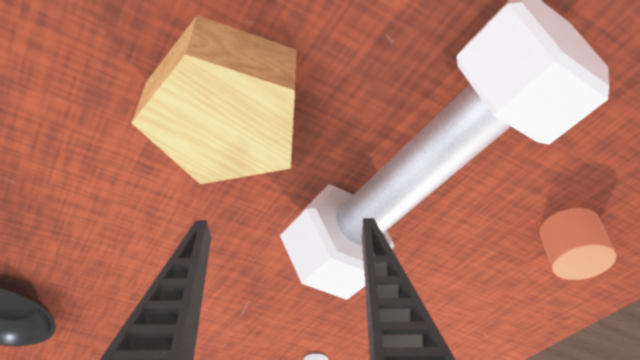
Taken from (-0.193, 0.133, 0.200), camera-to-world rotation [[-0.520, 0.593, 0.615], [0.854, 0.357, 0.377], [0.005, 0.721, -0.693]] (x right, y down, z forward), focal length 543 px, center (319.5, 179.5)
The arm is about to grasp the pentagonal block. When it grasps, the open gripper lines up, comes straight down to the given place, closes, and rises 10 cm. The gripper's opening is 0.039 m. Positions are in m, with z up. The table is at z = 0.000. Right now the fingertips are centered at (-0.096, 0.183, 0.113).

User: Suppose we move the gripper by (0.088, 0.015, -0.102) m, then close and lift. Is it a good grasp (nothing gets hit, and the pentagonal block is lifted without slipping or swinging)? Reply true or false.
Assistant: false
